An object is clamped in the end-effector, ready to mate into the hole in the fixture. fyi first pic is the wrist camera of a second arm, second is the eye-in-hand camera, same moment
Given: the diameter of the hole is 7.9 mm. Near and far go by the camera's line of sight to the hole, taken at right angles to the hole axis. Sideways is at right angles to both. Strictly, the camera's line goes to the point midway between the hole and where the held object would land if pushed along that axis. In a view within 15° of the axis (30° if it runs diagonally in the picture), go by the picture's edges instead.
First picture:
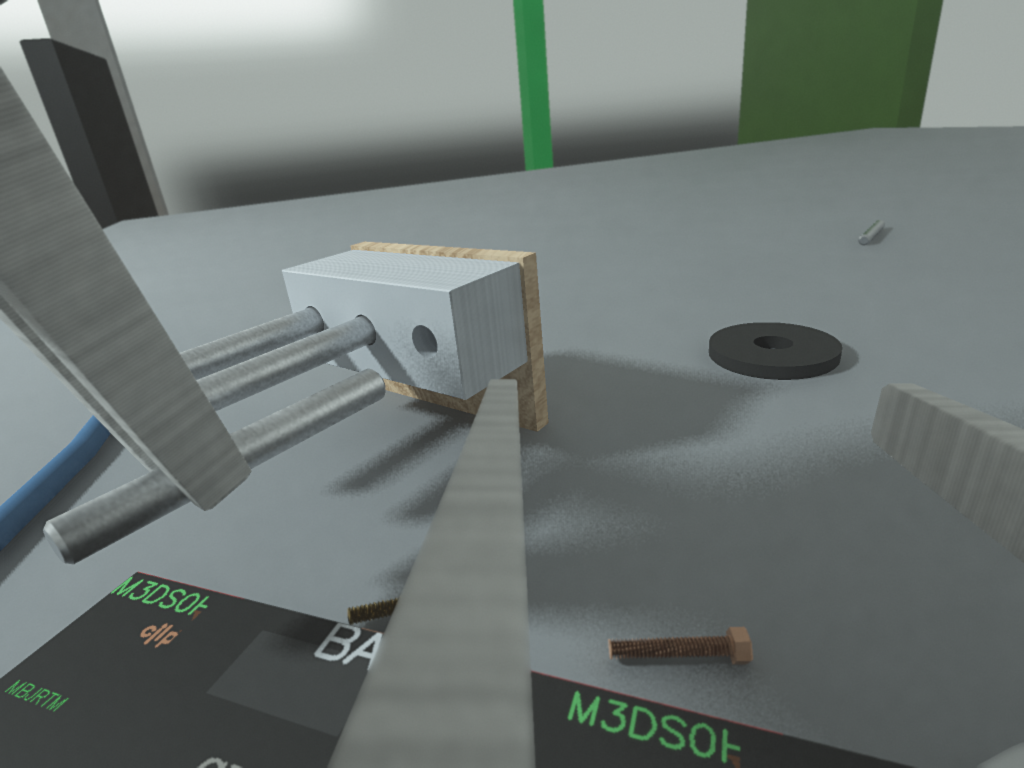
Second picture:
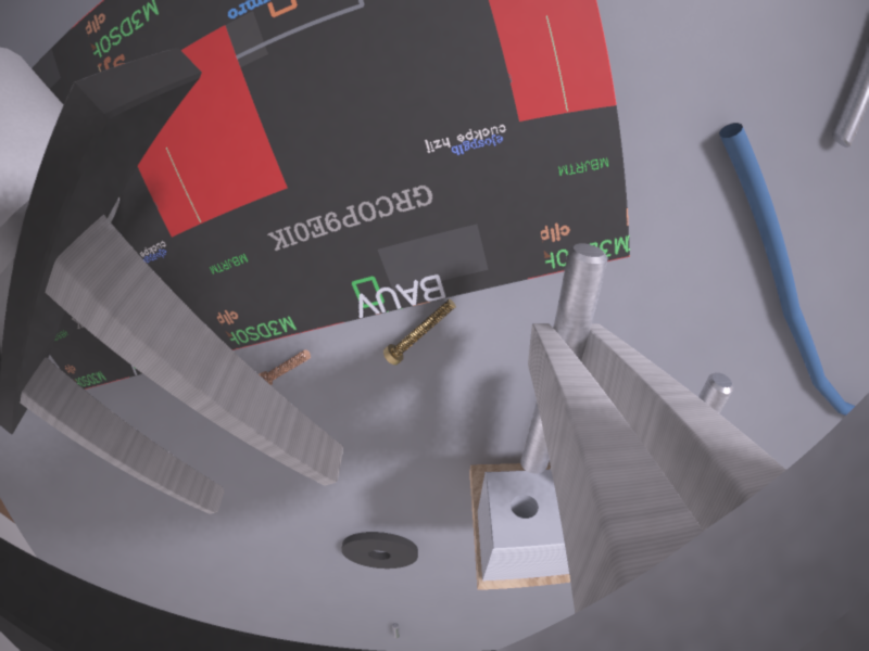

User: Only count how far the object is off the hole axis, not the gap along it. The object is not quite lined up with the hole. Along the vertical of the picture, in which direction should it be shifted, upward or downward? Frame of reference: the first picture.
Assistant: Upward
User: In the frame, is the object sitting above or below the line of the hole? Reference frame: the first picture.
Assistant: Below
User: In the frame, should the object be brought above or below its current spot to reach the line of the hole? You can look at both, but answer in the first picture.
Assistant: Above
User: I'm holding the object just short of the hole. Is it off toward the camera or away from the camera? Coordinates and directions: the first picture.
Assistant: It's off away from the camera.
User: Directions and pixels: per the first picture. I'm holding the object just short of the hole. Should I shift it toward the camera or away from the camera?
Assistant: I should shift it toward the camera.
